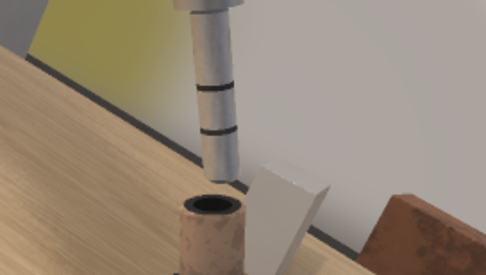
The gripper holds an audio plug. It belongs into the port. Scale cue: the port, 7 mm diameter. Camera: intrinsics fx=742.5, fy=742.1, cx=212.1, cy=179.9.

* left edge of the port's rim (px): (192, 204)
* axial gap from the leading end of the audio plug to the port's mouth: 5.2 mm
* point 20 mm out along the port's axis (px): (213, 94)
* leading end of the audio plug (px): (222, 179)
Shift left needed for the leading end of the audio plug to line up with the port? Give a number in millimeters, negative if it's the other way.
1.7
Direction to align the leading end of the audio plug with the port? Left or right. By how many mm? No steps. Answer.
left, 1.7 mm
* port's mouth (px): (212, 204)
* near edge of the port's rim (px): (212, 212)
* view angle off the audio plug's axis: 70°
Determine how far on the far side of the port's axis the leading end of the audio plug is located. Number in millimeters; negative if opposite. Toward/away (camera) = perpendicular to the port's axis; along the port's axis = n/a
-1.0
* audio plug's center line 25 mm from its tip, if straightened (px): (225, 35)
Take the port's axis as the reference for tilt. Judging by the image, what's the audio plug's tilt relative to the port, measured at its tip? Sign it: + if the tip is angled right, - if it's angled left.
5°
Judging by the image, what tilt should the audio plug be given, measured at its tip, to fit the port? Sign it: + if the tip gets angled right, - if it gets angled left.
-5°
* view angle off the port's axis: 69°
